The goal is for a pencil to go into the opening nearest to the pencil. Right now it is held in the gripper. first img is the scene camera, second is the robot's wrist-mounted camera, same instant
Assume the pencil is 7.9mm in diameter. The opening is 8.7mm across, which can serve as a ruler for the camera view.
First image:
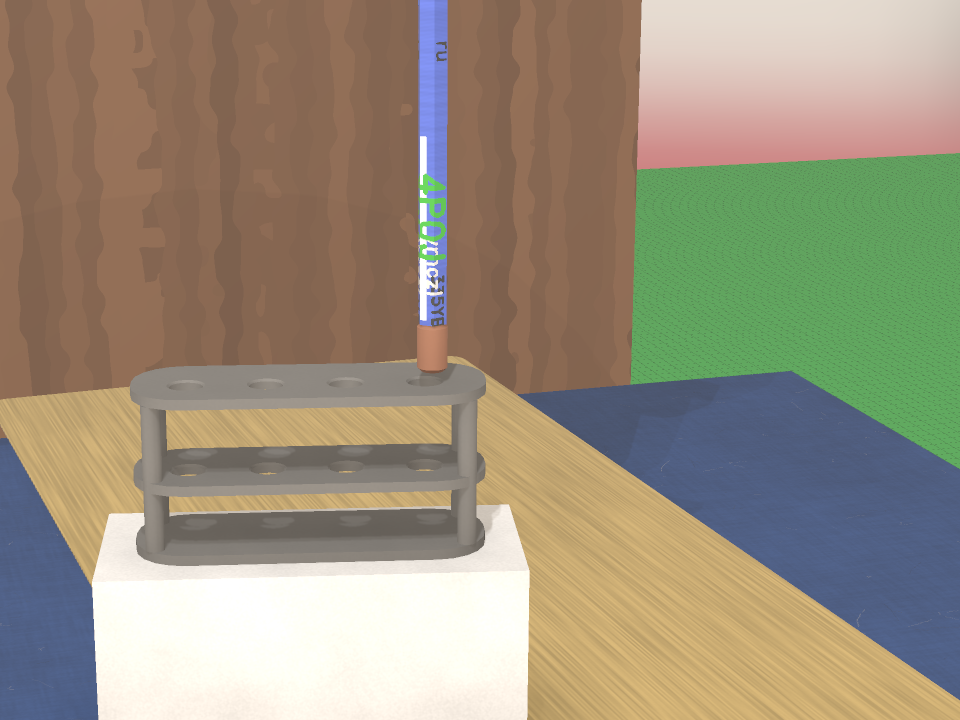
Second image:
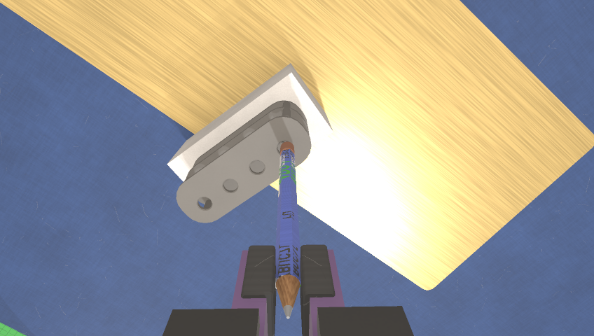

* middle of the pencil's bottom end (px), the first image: (432, 370)
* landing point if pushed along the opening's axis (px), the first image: (432, 380)
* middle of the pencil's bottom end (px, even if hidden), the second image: (287, 147)
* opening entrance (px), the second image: (284, 148)
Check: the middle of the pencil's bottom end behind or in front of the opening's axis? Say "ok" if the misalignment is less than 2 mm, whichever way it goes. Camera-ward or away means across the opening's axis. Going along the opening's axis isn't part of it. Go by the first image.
ok
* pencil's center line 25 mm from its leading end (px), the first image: (432, 276)
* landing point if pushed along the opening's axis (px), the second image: (287, 146)
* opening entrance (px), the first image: (424, 381)
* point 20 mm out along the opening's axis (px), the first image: (424, 306)
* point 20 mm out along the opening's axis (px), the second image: (284, 161)
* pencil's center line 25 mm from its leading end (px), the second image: (287, 163)
